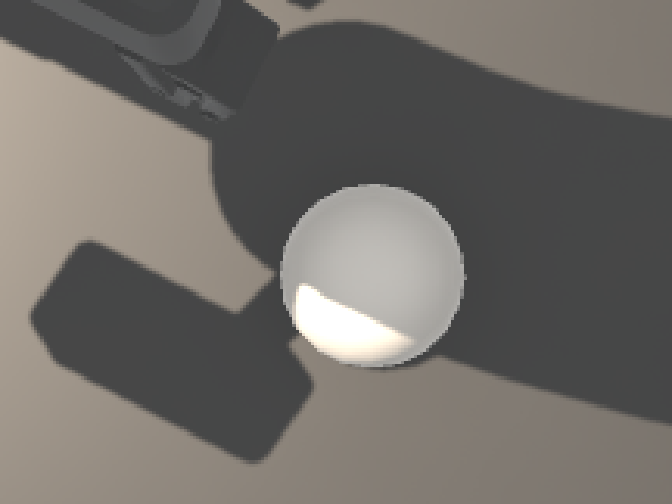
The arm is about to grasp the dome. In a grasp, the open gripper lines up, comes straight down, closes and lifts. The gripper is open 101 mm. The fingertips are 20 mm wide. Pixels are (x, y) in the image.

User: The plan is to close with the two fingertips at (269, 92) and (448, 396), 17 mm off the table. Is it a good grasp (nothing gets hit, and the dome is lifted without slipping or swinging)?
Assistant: No
